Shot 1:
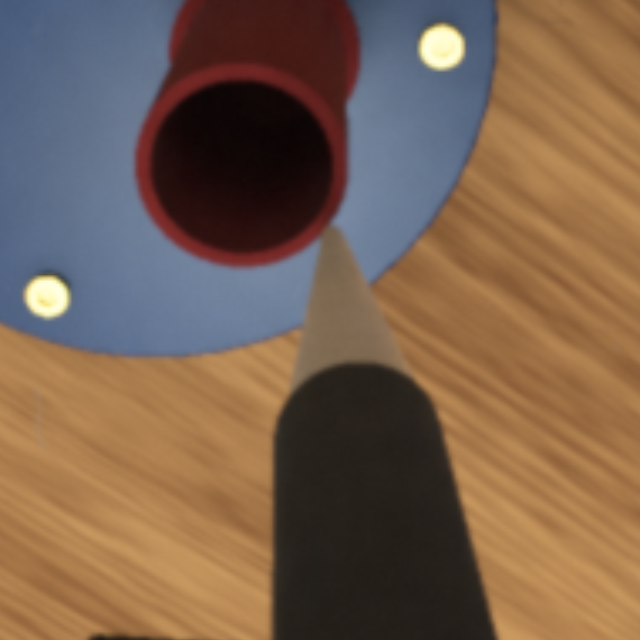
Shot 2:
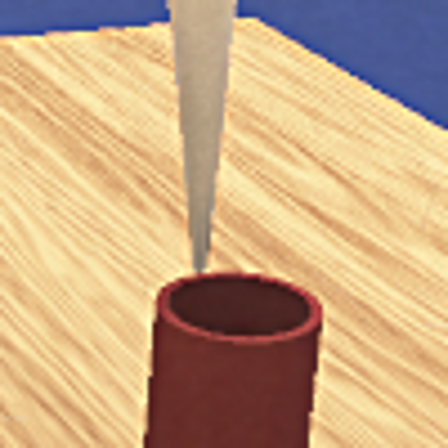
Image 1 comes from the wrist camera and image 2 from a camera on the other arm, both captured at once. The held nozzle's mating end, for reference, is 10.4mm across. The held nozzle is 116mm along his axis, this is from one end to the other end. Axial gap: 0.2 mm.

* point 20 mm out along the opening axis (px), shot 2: (252, 156)

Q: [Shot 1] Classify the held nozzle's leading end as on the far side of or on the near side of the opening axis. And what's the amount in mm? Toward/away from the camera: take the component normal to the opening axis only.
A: far side, 6.1 mm

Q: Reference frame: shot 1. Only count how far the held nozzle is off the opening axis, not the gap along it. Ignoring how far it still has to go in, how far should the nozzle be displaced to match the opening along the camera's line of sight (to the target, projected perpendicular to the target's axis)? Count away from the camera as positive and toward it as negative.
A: -6.1 mm
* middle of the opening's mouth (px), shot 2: (239, 305)
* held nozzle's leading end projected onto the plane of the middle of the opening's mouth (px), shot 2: (199, 270)
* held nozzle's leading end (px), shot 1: (332, 235)
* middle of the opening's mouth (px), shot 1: (242, 167)

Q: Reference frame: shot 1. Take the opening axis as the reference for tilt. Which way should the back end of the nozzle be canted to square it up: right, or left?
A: It should be canted left.

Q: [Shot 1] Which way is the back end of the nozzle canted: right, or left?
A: It's canted right.

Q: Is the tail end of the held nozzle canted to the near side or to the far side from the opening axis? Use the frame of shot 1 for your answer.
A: near side

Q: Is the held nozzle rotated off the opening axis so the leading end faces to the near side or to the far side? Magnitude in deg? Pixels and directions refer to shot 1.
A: far side, 3.9°
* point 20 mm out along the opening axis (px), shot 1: (227, 237)
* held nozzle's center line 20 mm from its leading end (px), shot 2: (201, 126)
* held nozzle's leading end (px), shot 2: (199, 269)
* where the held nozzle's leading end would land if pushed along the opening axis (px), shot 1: (332, 234)
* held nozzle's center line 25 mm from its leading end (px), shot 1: (342, 319)
